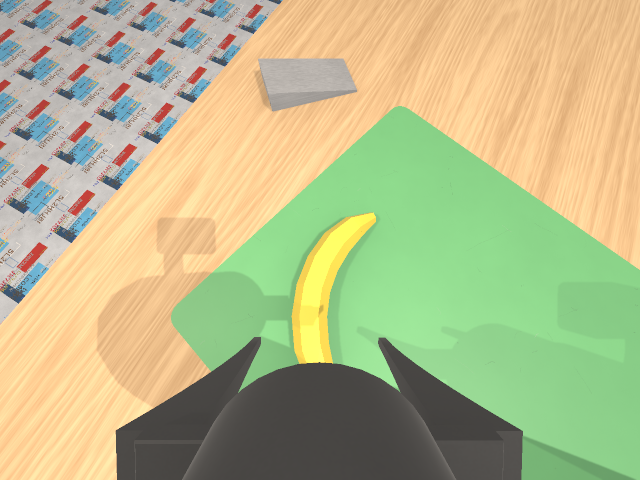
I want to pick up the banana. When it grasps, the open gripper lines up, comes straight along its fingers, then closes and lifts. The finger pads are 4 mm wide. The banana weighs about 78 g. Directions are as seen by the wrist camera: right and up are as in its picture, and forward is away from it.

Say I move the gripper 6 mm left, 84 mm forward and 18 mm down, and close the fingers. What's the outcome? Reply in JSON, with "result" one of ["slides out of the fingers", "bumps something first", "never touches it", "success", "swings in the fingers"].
{"result": "success"}

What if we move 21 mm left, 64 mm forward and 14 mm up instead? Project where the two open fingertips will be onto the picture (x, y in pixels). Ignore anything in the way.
[252, 290] and [332, 290]
